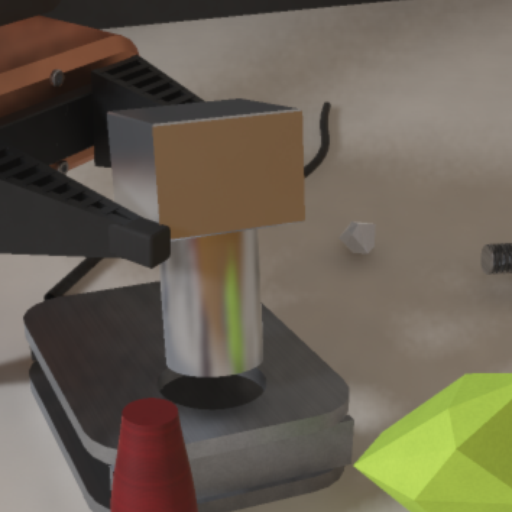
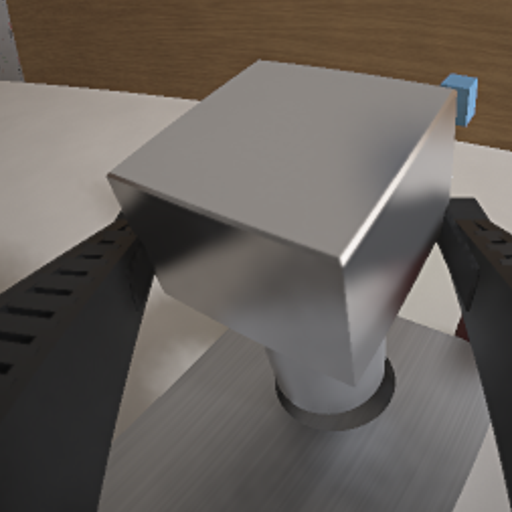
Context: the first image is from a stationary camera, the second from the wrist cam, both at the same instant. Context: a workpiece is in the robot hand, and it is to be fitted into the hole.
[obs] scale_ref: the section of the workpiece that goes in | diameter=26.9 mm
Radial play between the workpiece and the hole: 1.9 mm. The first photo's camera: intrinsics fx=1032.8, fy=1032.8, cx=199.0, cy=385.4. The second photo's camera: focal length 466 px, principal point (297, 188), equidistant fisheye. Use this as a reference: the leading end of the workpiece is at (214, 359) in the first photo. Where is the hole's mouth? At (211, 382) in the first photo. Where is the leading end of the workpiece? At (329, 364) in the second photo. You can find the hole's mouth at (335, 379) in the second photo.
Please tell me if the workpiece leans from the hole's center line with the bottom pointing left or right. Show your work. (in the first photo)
Bottom at (214, 359)
50 mm back along its center line: (204, 177)
If it were straight, that would be at (214, 184)
The difference has a component of 9.9 px left
At about 3.91 px/mm, that's 9.9 / 3.91 = 2.5 mm
Its upper end leans asin(2.5 / 50) = 3° that way, so its bottom points right
So: Right
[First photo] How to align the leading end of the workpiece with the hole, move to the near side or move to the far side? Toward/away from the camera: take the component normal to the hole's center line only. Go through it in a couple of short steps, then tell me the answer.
The first photo: bottom at (214, 359), hole at (211, 382)
The second photo: bottom at (329, 364), hole at (335, 379)
Let g be the gap along the axis, d the offset away from the first photo's camera, and s the offset to the right in the first photo
s ≈ 0.9 mm
In the first photo it looks 6.2 mm out along the axis: 0.88 g + 0.48 d = 6.2
In the second photo it looks 3.7 mm out along the axis: 0.57 g - 0.52 d + 0.64 s = 3.7
Solving: g = 6.5 mm, d = 1.1 mm
So: Near side
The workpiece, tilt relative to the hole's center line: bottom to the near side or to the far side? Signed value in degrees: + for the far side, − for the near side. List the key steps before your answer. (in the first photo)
Bottom at (214, 359)
50 mm back along its center line: (204, 177)
If it were straight, that would be at (214, 184)
The difference has a component of 8.4 px to the far side
At about 1.21 px/mm, that's 8.4 / 1.21 = 6.9 mm
Its upper end leans asin(6.9 / 50) = 8° that way, so its bottom points to the near side
So: -8
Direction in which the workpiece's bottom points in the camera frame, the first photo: [0.06, 0.93, 0.35]
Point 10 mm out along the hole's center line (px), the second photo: (335, 355)
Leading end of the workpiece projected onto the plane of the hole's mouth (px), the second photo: (329, 379)
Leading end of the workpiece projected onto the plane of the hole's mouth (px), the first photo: (215, 380)
